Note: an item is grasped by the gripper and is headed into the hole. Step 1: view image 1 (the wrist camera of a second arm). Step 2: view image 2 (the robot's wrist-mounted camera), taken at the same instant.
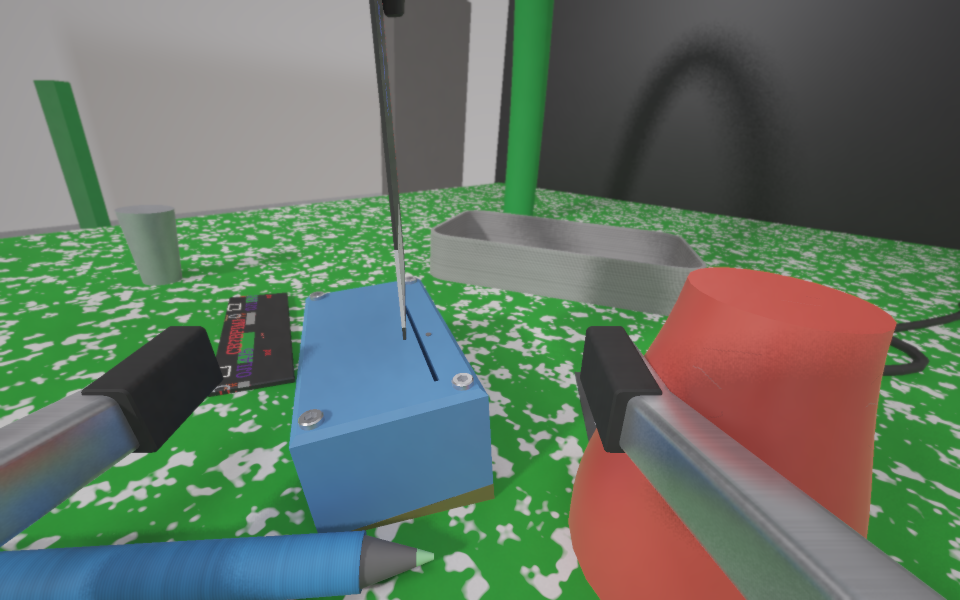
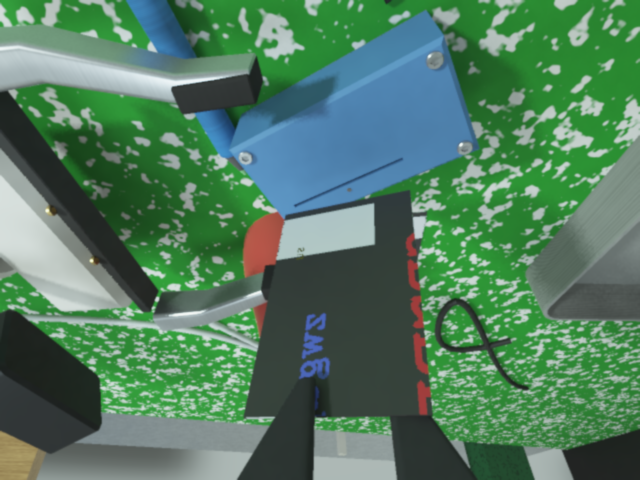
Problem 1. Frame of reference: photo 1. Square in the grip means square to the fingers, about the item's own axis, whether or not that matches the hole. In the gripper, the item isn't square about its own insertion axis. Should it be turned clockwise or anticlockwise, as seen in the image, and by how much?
clockwise, 15°
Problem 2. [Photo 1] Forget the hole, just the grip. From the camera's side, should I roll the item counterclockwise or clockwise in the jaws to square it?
clockwise
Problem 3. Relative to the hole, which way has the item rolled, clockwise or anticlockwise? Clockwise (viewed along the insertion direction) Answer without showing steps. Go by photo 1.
Clockwise
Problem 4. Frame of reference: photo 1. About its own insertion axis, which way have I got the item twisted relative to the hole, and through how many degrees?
Clockwise, through 10 degrees.
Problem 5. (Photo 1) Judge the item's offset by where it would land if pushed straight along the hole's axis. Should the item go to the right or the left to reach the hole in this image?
The right
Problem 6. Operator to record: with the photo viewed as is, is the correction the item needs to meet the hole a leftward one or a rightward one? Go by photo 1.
Rightward
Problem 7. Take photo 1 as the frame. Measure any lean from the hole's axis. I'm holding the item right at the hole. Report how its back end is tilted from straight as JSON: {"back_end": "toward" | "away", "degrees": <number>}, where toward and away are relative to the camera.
{"back_end": "toward", "degrees": 6}
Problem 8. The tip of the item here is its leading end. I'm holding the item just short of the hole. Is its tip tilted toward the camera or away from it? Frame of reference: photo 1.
Away from the camera.
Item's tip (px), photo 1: (404, 292)
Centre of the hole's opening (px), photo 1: (418, 337)
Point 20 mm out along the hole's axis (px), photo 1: (410, 283)
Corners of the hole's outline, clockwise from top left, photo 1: (403, 306), (407, 306), (438, 378), (433, 380)
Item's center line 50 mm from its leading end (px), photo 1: (388, 124)
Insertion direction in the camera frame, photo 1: [0.05, 0.90, 0.43]
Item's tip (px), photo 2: (344, 203)
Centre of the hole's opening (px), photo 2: (345, 183)
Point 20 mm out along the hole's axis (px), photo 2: (347, 211)
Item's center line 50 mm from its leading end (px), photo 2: (338, 304)
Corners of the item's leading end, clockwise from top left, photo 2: (288, 213), (406, 190), (406, 191), (289, 215)
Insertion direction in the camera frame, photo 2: [0.03, -0.68, 0.73]
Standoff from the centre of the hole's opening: 17 mm
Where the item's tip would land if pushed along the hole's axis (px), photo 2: (343, 179)
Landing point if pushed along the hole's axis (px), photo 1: (410, 338)
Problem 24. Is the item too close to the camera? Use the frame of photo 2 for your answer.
Yes.
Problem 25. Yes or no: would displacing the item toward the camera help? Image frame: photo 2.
No
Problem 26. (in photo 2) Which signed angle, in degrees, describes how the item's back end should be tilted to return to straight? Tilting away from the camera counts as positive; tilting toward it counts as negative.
-4°
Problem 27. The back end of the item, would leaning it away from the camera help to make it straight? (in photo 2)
No
